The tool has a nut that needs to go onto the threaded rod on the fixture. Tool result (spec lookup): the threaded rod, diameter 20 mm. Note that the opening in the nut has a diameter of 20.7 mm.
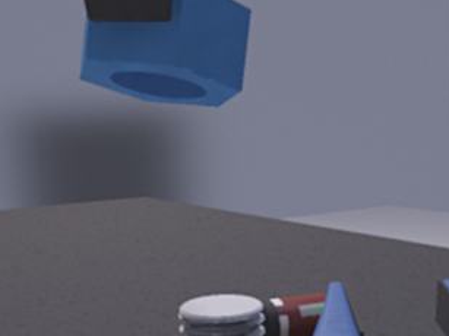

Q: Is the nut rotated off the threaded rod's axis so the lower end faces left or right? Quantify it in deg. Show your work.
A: Lower end at (158, 86)
10 mm back along its center line: (163, 38)
If it were straight, that would be at (155, 36)
The difference has a component of 8.0 px right
At about 4.75 px/mm, that's 8.0 / 4.75 = 1.7 mm
Its tail end leans asin(1.7 / 10) = 10° that way, so its lower end points left
So: Left, 10°
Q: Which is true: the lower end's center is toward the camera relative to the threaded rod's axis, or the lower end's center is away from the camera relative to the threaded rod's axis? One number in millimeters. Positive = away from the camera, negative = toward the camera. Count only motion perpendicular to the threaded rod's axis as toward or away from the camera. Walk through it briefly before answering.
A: Lower end at (158, 86), threaded rod at (221, 305)
Gap along the axis ≈ 48.6 mm
Pushed straight on, it lands at (173, 303)
Its miss has a component of 4.1 px away from the camera
Scale that way ≈ 1.11 px/mm
Offset = 4.1 / 1.11 = 3.7 mm
So: +3.7
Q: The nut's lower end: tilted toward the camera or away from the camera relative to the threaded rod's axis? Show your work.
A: If it were straight, the nut would be seen about 94° from end-on
It's seen about 103° from end-on
Its tail end leans 103 - 94 = 9° away from the camera, so its lower end points toward the camera
So: Toward
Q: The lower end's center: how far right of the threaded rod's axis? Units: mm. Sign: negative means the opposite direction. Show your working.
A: Lower end at (158, 86), threaded rod at (221, 305)
Gap along the axis ≈ 48.6 mm
Pushed straight on, it lands at (173, 303)
Its miss has a component of 47.4 px left
Scale that way ≈ 4.32 px/mm
Offset = 47.4 / 4.32 = 11.0 mm
So: -11.0
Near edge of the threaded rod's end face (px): (223, 315)
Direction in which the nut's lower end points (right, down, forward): [-0.12, 0.99, 0.07]
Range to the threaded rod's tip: 15.1 cm
